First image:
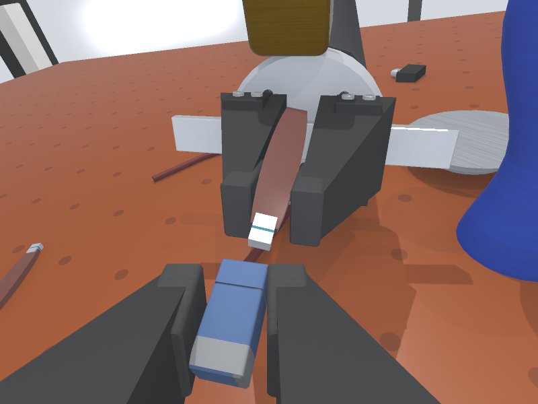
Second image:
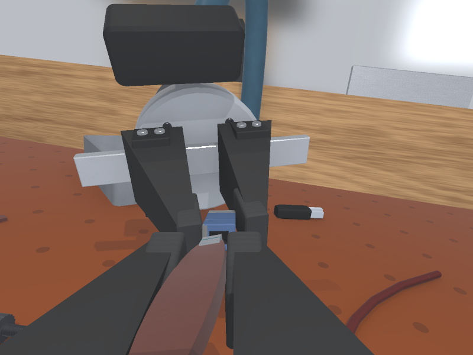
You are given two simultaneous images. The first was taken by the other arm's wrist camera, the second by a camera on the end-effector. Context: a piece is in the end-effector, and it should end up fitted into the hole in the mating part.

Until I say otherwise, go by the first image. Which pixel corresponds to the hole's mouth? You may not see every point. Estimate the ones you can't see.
(248, 270)

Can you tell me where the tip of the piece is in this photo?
(258, 245)

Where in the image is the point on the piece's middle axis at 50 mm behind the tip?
(293, 121)

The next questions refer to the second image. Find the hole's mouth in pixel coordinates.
(218, 237)

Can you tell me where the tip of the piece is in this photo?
(213, 241)

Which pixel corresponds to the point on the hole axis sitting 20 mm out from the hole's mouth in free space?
(214, 260)

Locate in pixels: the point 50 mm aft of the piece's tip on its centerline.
(172, 338)

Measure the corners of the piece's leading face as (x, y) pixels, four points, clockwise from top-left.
(203, 237), (221, 233), (223, 245), (205, 249)

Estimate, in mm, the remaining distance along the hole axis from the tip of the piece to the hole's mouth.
7.0 mm

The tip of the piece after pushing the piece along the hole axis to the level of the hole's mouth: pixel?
(215, 235)

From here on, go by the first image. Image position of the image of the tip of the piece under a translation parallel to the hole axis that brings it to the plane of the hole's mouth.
(252, 269)

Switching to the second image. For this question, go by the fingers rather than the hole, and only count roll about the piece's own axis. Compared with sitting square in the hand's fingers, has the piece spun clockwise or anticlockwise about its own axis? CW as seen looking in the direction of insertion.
Anticlockwise

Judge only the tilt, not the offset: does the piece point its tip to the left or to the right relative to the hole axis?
Right

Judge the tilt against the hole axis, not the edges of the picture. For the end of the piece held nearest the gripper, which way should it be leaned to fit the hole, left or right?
right

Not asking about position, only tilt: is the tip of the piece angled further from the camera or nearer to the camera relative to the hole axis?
Further

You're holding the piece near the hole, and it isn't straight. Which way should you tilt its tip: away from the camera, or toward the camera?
toward

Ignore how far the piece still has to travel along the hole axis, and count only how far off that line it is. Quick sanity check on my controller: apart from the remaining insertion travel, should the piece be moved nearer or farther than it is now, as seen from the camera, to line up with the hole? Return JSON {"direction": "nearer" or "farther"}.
{"direction": "farther"}

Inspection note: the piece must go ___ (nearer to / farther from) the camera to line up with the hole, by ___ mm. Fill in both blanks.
Farther from, 0.6 mm

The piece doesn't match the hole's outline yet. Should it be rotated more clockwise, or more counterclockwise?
It should be rotated more clockwise.

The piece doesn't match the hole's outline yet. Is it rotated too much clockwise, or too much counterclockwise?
It's rotated too much counterclockwise.

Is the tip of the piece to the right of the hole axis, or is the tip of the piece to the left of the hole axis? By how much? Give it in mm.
Left, 1.4 mm

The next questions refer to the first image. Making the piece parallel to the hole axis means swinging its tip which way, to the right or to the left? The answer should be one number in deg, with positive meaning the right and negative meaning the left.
0.8
